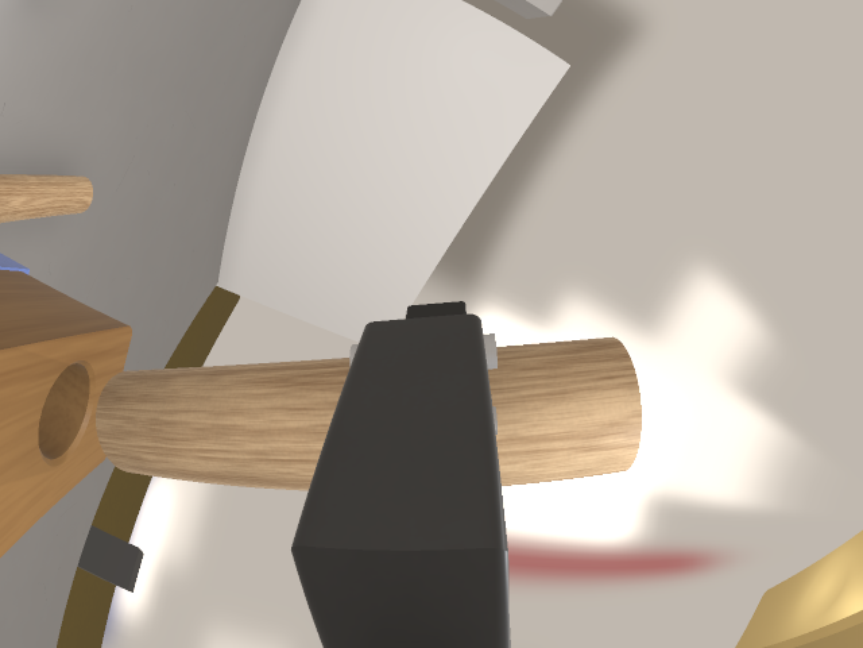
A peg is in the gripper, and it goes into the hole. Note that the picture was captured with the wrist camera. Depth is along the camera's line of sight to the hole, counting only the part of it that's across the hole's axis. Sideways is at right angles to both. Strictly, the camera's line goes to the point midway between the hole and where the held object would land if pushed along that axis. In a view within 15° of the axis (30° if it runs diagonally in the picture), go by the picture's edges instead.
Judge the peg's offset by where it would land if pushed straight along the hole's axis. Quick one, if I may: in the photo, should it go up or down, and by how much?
Down, 7.0 mm

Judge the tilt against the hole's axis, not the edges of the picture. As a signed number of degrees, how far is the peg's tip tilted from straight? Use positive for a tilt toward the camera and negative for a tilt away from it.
-32°

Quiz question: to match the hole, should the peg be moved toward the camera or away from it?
Toward it

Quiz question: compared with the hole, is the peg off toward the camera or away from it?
Away from it

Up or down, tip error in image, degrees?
Down 13°

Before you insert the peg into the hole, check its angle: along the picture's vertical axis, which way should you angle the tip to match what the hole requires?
Up

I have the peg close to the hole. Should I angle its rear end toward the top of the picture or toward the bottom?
Bottom
